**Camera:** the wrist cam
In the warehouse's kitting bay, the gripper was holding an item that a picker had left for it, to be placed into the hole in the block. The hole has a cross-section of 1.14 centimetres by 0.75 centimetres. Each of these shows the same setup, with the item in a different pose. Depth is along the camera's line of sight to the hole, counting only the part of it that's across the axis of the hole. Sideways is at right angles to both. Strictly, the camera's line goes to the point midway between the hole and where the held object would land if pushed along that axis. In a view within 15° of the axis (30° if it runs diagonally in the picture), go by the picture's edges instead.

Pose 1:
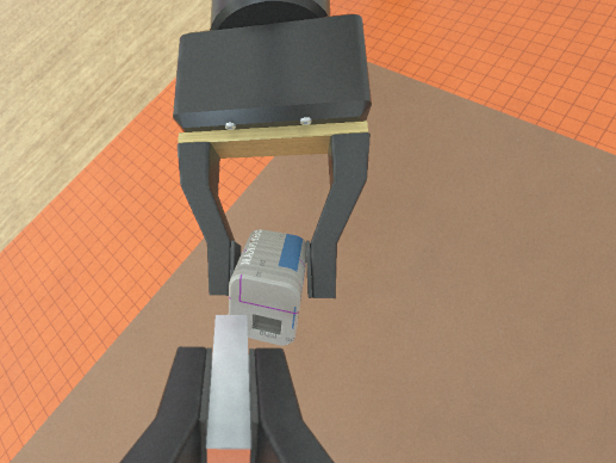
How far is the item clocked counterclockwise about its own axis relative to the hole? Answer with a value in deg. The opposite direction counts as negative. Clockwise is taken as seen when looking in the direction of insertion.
0
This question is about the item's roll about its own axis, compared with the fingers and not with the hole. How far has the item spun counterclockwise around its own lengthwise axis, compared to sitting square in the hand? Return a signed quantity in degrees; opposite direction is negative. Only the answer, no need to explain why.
0
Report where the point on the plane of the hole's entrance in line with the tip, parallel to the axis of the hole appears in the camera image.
(239, 299)
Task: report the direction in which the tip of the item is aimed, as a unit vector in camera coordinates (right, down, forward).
[0.00, -0.43, 0.90]
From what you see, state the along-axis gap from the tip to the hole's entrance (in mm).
12 mm

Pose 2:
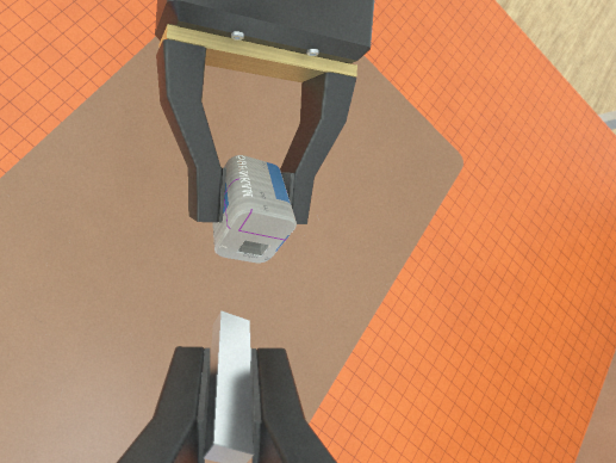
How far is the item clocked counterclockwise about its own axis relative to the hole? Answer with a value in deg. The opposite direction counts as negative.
-2
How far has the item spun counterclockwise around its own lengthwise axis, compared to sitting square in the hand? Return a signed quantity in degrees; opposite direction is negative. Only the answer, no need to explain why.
-24
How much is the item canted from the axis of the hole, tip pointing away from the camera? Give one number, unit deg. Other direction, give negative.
17
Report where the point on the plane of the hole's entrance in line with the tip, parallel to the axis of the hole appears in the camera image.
(224, 252)
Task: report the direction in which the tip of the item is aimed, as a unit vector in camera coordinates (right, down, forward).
[0.00, -0.43, 0.90]
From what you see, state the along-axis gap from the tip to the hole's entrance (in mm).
30 mm

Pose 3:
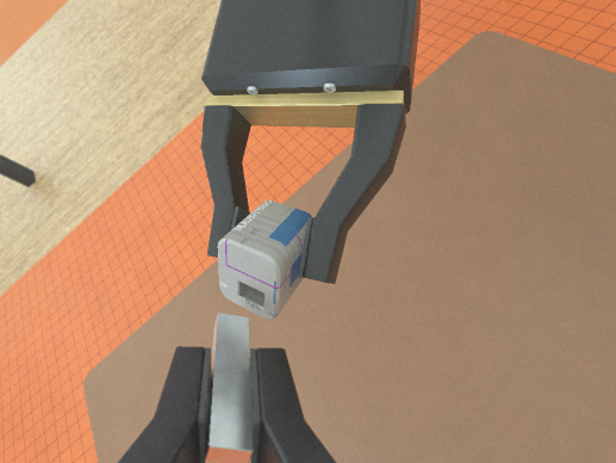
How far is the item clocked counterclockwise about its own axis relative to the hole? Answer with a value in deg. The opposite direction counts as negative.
-12
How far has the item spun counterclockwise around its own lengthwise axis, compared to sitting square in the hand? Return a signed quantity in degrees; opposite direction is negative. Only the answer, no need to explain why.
-10
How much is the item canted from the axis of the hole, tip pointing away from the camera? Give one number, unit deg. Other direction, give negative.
19
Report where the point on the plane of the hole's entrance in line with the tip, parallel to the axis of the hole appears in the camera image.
(250, 298)
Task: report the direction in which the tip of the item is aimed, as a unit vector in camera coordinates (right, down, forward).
[0.00, -0.43, 0.90]
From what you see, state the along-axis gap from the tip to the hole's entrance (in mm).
13 mm

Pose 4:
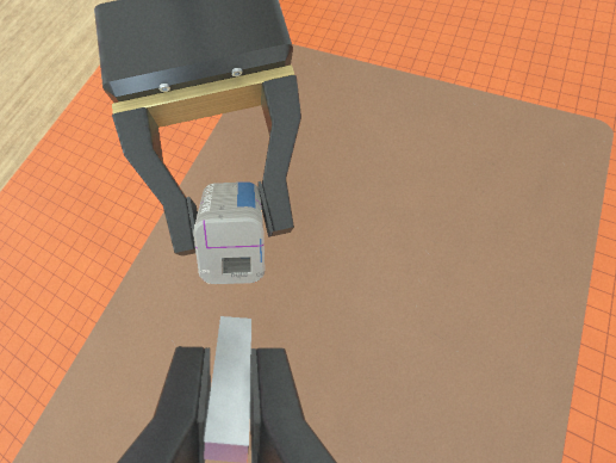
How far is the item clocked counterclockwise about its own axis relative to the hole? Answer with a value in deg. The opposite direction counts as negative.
-6
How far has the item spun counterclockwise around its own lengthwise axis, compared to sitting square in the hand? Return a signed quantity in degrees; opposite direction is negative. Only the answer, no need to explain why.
-1
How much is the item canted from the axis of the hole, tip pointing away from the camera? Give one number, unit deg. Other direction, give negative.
3
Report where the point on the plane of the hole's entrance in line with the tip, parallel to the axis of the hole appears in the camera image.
(236, 284)
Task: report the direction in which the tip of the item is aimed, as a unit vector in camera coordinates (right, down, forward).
[0.06, -0.36, 0.93]
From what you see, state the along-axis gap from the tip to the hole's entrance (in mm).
21 mm

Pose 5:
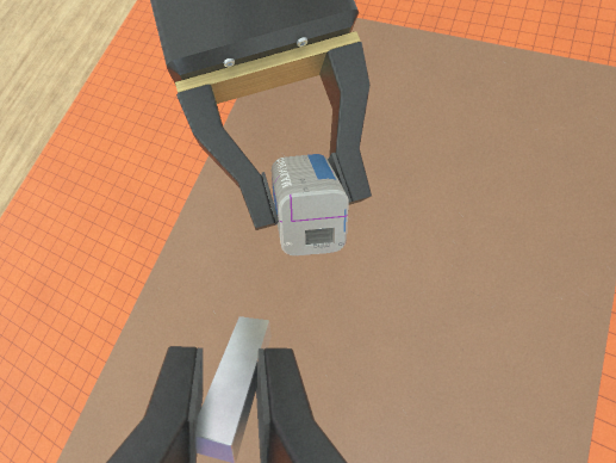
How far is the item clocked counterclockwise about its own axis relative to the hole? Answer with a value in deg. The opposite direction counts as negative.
3
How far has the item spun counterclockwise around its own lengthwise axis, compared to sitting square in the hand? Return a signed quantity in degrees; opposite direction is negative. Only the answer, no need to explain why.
10
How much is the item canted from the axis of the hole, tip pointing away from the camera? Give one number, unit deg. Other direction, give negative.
10
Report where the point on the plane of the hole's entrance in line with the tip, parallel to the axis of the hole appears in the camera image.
(251, 265)
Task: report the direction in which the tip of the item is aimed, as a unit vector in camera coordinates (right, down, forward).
[0.31, -0.37, 0.88]
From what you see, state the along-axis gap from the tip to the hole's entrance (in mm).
30 mm

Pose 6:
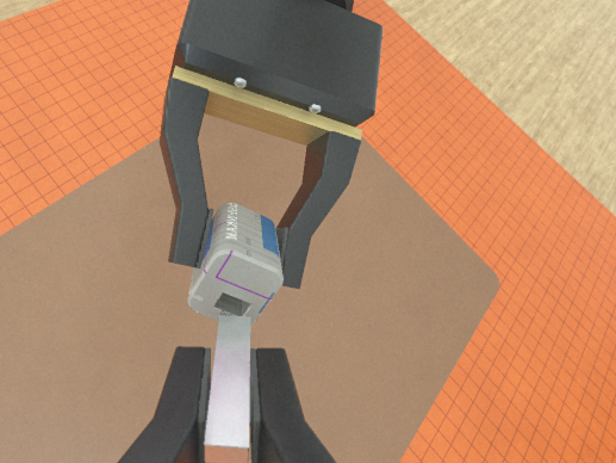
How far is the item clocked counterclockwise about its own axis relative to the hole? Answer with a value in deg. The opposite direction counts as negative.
26
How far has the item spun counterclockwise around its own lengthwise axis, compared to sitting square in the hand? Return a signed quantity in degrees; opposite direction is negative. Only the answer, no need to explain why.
0
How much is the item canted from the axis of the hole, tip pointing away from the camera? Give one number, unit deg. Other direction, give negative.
1
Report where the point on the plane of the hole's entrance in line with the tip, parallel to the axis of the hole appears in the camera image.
(235, 314)
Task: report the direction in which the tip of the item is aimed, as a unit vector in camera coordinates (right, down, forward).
[0.05, -0.41, 0.91]
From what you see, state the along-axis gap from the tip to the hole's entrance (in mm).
4 mm

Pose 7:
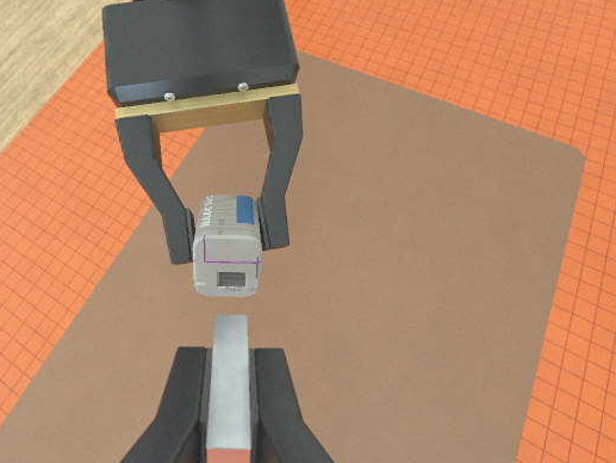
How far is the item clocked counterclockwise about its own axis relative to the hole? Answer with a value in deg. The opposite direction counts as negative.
0
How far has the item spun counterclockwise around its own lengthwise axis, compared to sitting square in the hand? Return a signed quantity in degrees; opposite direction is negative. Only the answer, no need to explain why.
0
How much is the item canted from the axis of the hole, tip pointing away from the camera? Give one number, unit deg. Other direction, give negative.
0
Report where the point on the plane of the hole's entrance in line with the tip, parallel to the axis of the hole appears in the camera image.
(231, 280)
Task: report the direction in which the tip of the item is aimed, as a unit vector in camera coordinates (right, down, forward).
[0.00, -0.43, 0.90]
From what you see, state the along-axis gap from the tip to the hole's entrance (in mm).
21 mm

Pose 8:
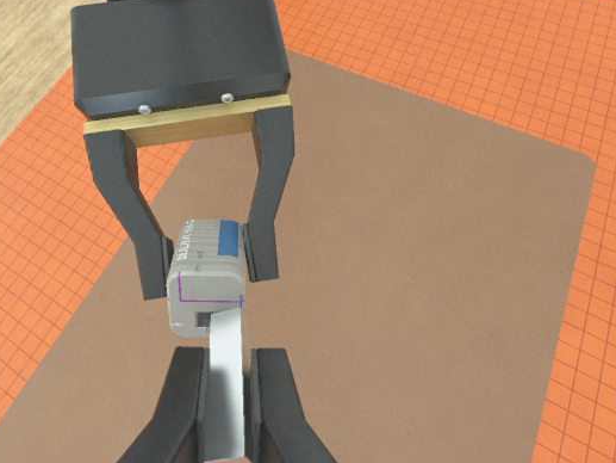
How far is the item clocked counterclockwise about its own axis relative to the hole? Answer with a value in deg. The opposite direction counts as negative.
23
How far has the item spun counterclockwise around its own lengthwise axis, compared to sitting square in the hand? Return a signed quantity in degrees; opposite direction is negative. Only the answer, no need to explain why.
23
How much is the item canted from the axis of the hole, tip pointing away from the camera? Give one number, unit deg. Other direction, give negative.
-10
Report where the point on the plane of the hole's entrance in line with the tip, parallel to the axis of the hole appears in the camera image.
(229, 312)
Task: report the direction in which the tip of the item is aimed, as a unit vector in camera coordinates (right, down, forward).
[-0.02, -0.59, 0.81]
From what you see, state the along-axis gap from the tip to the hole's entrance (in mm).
1 mm
